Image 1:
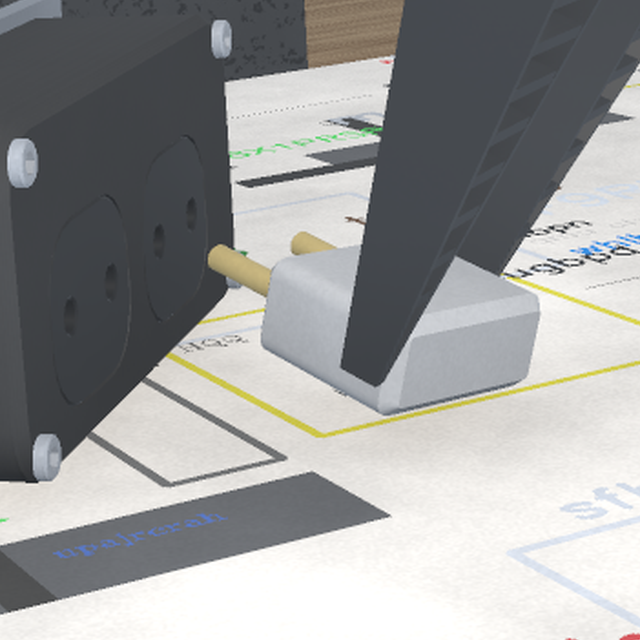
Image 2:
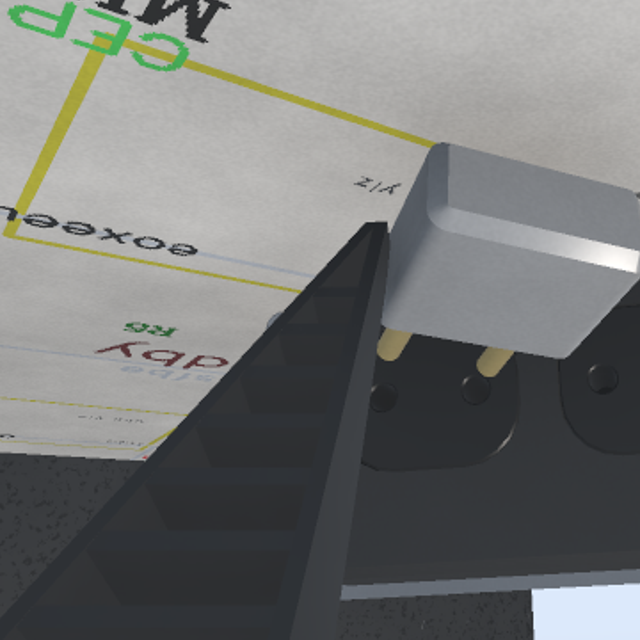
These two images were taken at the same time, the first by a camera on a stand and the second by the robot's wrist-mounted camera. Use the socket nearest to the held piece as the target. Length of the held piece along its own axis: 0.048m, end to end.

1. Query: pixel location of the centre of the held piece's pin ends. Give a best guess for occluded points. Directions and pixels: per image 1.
(257, 248)

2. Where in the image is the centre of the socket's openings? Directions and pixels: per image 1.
(175, 227)

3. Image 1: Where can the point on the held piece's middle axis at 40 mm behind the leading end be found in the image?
(431, 338)

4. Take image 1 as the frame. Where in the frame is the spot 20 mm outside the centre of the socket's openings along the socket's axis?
(288, 229)

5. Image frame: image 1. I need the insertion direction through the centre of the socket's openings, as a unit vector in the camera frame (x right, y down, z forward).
[-0.94, 0.00, 0.34]

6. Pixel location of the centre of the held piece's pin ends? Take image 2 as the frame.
(438, 359)

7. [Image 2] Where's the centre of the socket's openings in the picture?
(429, 393)

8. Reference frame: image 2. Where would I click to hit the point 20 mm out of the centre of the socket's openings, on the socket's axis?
(401, 367)

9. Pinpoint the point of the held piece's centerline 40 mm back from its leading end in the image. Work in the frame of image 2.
(524, 232)

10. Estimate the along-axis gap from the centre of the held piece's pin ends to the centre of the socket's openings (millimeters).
16.0 mm

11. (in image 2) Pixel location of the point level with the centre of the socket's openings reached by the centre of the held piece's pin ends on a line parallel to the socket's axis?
(456, 380)

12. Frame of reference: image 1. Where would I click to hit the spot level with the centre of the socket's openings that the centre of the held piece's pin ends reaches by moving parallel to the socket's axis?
(166, 247)

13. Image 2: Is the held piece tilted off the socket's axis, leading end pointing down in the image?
Yes

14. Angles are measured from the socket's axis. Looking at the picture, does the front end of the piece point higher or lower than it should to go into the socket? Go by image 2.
lower

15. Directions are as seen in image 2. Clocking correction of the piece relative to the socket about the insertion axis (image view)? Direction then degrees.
CCW 2.1 deg

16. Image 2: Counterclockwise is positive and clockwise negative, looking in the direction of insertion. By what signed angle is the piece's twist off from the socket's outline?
-2.1°

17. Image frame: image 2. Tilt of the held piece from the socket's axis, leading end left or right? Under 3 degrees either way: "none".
Left

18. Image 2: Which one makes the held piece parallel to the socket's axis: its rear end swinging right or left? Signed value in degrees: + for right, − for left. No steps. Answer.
-31.0

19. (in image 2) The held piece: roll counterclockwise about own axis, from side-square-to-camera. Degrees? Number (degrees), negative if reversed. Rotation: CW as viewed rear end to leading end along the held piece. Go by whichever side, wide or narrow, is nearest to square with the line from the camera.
28.9

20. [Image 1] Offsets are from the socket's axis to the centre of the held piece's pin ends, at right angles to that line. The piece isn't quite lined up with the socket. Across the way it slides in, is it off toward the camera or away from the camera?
toward

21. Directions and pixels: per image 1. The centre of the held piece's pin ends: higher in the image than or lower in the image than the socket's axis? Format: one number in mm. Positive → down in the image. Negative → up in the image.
3.4

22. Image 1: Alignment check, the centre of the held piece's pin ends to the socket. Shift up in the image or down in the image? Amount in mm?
Up, 3.4 mm
